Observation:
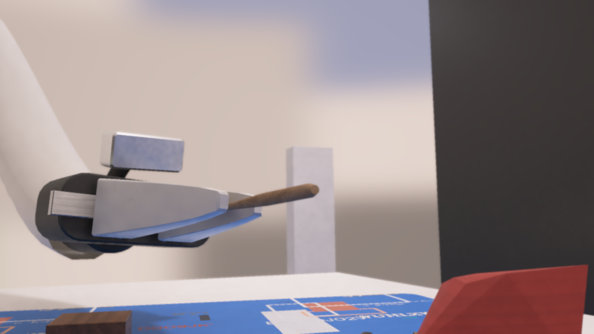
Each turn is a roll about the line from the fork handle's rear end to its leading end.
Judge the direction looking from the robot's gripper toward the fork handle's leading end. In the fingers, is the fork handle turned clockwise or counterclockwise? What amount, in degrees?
11° clockwise
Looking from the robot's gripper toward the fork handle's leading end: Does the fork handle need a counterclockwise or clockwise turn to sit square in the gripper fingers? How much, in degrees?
11° counterclockwise
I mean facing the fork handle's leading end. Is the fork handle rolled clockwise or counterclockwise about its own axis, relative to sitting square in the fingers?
Counterclockwise
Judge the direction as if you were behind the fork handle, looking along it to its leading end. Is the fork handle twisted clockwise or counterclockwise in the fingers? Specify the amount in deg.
11° clockwise
